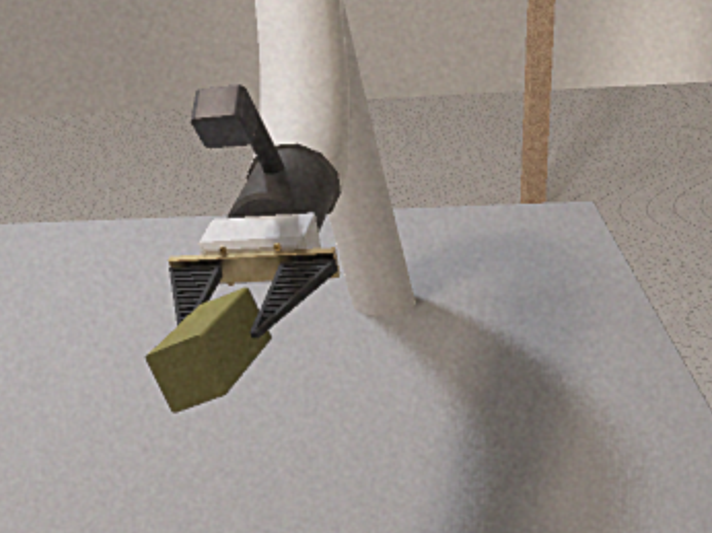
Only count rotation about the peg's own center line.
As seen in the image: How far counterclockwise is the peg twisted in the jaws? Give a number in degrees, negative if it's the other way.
+18.7

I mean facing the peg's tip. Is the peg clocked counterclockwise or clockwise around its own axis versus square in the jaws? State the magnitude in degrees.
counterclockwise, 18.7 degrees

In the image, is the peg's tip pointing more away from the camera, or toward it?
toward

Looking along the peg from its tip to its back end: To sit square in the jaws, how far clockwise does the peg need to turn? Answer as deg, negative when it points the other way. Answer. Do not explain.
+18.7

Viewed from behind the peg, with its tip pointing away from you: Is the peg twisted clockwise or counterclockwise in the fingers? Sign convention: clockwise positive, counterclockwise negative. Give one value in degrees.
+18.7
